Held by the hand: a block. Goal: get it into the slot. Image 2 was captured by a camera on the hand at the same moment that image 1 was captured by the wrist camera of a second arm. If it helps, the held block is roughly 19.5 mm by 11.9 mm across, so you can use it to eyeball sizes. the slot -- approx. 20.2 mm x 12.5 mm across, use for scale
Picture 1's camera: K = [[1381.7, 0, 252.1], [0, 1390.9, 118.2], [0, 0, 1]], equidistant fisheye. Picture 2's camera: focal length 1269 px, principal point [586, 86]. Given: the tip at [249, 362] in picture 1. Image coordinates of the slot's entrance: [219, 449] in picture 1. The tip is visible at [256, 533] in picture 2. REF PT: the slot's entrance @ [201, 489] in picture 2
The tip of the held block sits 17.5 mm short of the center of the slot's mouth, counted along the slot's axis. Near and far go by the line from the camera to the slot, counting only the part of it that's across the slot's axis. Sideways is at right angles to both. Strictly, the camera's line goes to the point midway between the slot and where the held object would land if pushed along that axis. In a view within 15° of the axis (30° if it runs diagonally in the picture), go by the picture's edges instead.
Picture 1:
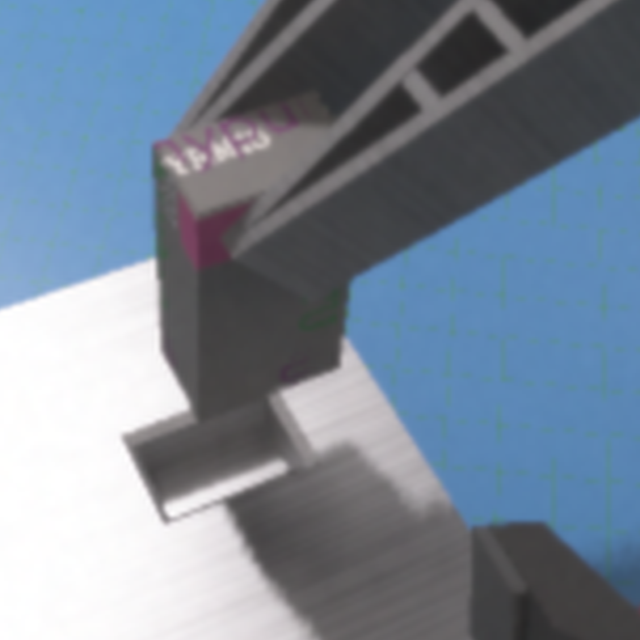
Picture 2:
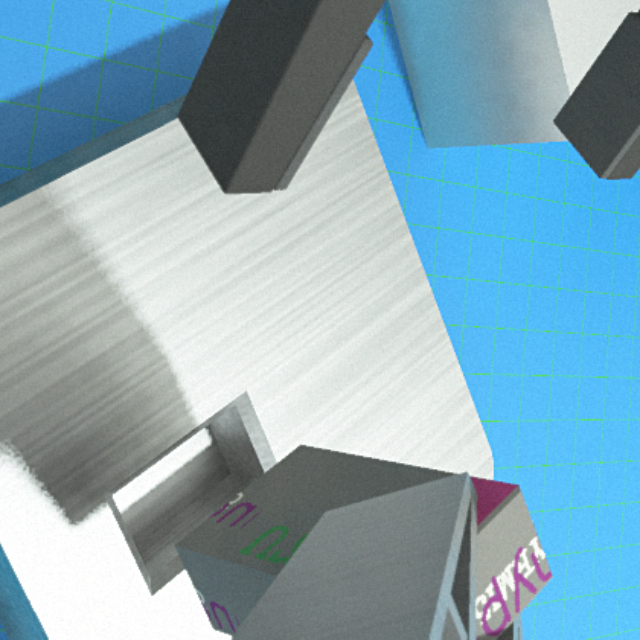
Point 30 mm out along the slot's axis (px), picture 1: [218, 315]
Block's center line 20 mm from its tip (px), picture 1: [253, 261]
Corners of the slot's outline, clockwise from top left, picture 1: [132, 439], [265, 388], [306, 457], [169, 512]
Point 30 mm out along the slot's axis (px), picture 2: [348, 524]
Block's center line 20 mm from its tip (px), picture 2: [363, 561]
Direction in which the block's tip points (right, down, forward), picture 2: [-0.76, 0.07, 0.64]
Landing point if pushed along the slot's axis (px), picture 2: [174, 511]
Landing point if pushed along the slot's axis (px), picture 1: [247, 436]
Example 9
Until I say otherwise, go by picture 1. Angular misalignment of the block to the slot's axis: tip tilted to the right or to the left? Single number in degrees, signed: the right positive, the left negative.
-1
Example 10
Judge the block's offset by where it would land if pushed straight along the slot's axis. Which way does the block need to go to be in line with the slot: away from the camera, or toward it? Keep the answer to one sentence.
It needs to go toward the camera.
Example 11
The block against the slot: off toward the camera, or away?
away
